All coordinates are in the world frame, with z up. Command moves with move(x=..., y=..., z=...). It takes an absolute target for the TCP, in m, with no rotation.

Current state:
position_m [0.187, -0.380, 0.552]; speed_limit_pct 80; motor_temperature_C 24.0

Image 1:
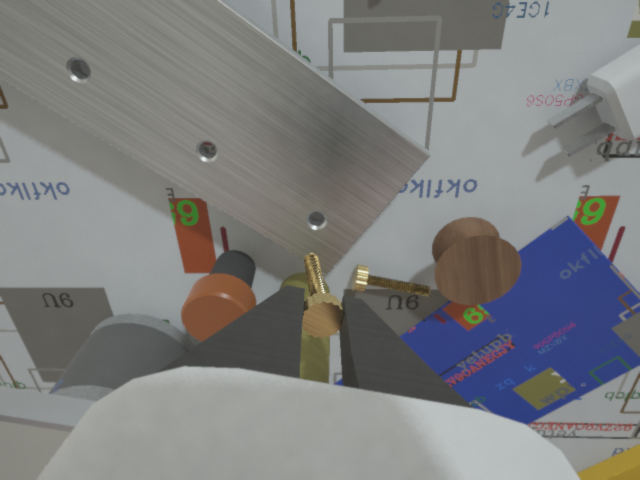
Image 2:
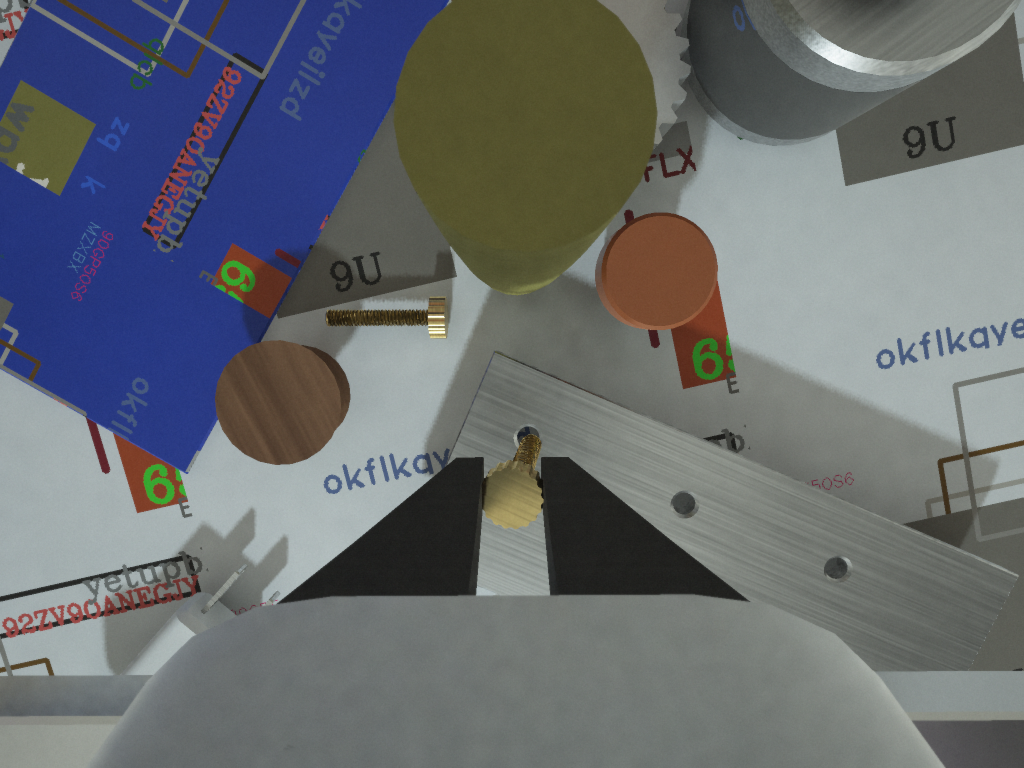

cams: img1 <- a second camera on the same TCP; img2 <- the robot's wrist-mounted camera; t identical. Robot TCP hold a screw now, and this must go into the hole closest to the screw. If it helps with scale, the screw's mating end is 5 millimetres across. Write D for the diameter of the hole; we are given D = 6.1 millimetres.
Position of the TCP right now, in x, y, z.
[0.187, -0.380, 0.552]
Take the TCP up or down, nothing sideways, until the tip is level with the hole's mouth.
move(x=0.187, y=-0.380, z=0.530)
